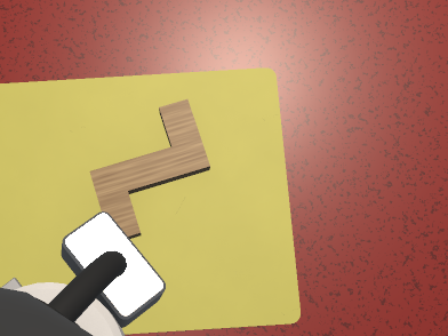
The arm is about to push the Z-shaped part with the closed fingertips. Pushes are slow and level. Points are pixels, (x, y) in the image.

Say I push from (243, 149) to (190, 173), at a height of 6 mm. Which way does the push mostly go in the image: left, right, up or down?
left

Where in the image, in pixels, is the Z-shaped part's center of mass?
(150, 170)

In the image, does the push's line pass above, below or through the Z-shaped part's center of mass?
Below it

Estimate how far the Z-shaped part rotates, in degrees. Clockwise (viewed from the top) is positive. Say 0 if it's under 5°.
6
